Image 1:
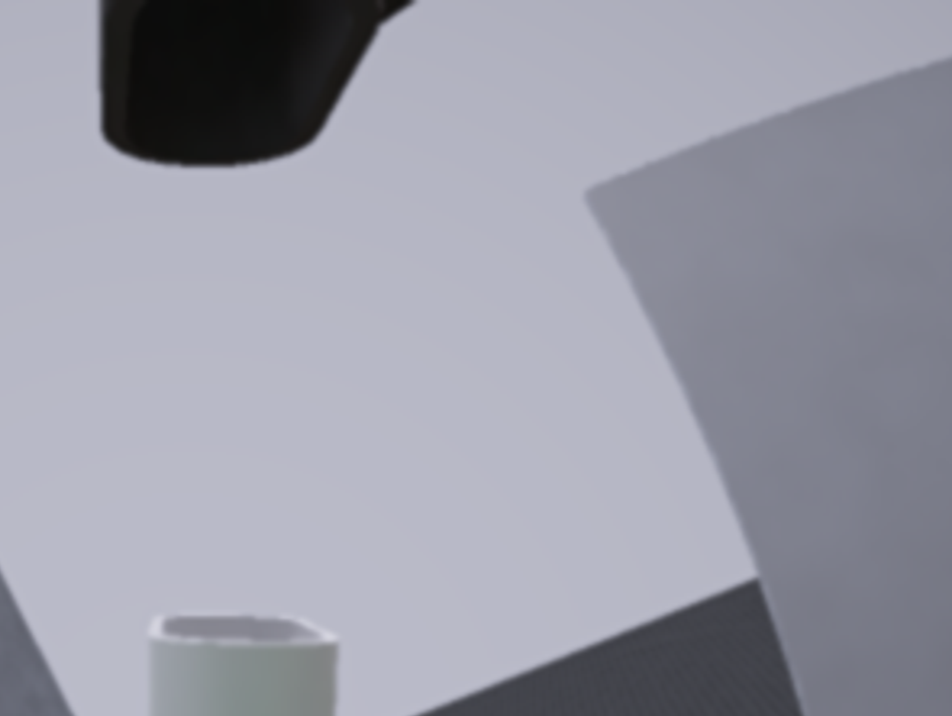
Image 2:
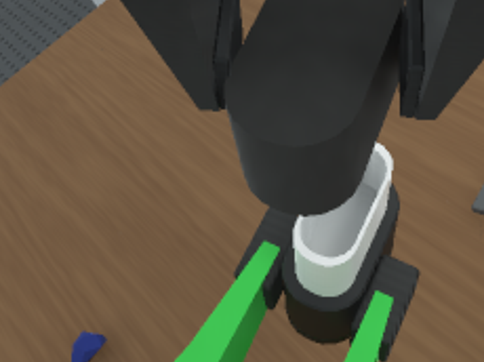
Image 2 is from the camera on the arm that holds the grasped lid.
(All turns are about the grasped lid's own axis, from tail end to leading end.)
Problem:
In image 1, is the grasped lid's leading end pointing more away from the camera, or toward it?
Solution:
Toward
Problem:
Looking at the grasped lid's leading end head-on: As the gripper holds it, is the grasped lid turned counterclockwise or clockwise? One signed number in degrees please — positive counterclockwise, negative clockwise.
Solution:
+18
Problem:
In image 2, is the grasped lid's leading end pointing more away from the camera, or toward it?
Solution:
Away
